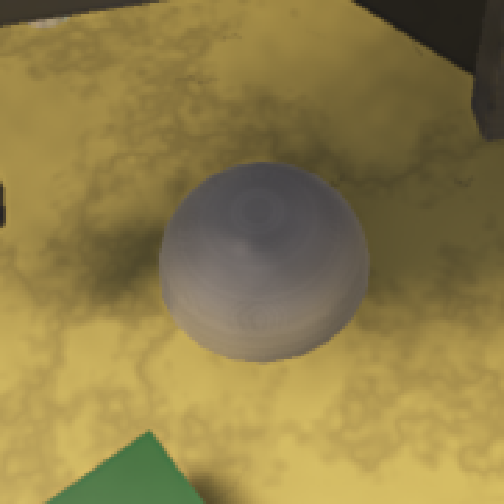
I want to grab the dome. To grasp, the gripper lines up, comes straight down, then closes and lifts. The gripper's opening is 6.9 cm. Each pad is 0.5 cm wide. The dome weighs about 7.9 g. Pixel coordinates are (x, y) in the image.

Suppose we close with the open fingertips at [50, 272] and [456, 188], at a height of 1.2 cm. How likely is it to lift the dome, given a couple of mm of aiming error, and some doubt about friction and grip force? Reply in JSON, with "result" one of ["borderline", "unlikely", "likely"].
{"result": "unlikely"}
